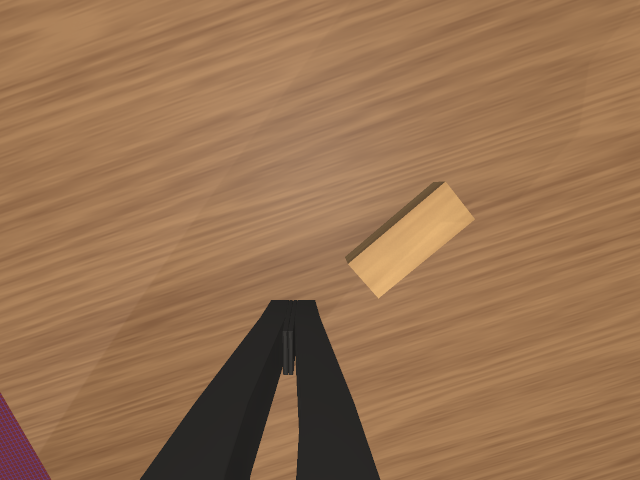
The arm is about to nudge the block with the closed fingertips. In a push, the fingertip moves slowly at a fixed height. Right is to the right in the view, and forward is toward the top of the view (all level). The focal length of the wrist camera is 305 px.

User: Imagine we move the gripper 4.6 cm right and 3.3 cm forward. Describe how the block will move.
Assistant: It slides along with almost no turn.
